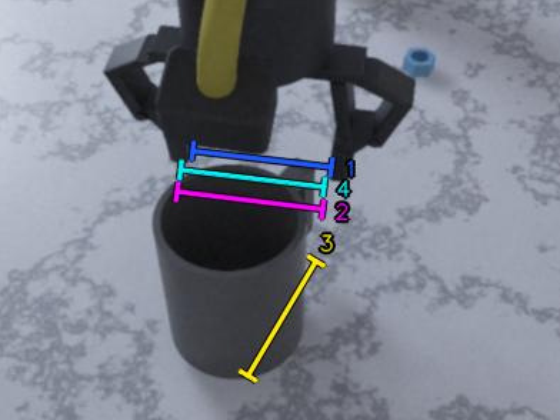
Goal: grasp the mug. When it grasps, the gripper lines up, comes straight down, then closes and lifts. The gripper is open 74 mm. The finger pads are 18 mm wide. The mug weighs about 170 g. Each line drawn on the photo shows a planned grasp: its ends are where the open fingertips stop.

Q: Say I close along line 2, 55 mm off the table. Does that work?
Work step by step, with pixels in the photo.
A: Open fingertips: (177, 191) and (322, 209)
Way in: clear.
The fingers overlap it by 26 mm from their tips.
Width at the pads: 47 mm
Once gripped, the pads press on it head-on.
Weight: about 170 g
Center of mass: (242, 273), 27 mm horizontally from the middle of where it's gripped
The pads can hold that.
Answer: Yes.
